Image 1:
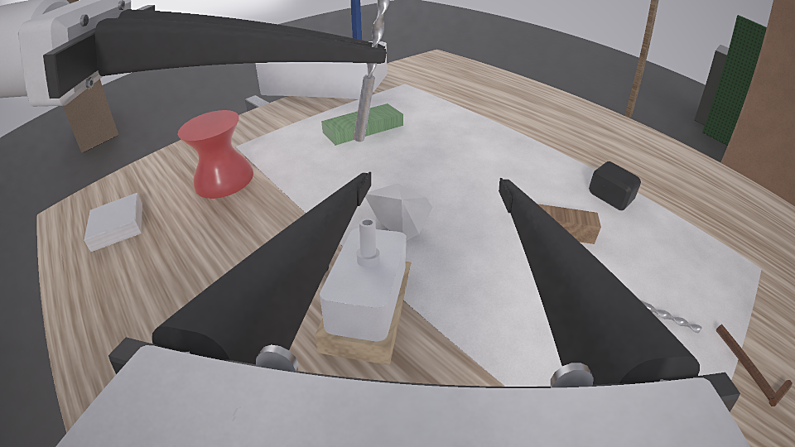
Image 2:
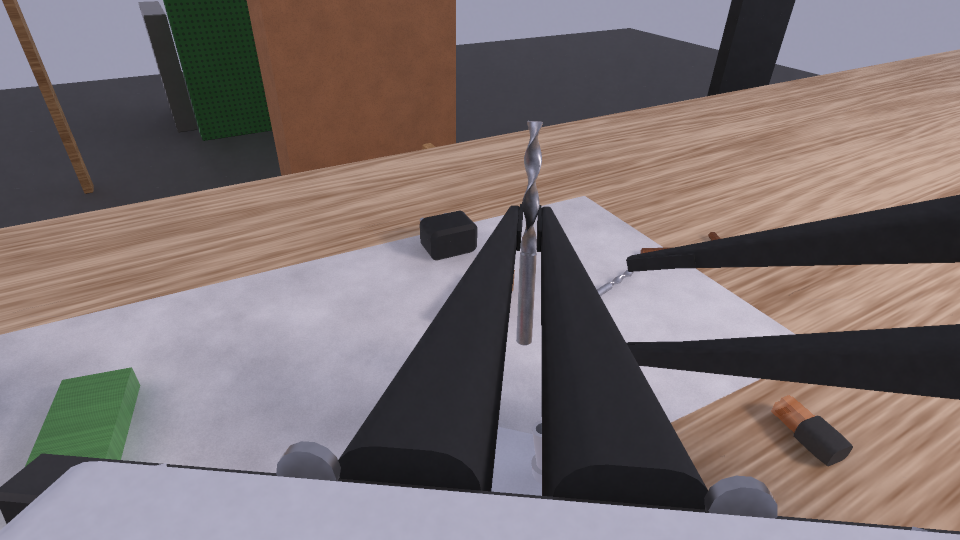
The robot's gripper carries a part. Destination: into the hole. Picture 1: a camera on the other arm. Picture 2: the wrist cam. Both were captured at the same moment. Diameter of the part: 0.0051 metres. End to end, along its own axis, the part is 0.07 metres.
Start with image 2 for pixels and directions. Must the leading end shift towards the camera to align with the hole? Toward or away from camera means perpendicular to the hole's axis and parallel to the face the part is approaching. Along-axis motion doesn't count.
No
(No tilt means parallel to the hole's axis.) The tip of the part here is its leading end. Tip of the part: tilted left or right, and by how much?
Left by 9°
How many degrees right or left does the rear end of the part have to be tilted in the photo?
9° left.
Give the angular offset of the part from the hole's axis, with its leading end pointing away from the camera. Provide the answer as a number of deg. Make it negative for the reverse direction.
-8
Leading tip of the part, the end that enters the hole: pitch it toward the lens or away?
Away
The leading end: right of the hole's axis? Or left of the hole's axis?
Left
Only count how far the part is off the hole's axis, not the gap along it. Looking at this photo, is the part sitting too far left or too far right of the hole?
It's sitting too far left.
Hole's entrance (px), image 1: (367, 222)
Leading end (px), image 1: (358, 139)
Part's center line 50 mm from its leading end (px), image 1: (376, 34)
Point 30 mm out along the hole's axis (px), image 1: (366, 167)
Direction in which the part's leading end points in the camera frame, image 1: [-0.19, 0.78, 0.60]
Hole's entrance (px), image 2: (543, 428)
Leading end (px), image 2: (524, 342)
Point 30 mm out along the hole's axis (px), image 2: (535, 366)
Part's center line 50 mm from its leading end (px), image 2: (531, 191)
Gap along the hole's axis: 43.1 mm
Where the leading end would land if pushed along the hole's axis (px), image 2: (535, 435)
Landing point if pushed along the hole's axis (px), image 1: (360, 220)
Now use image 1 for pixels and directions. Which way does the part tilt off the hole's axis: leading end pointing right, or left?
Left
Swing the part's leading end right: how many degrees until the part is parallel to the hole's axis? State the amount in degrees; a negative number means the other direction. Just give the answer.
9
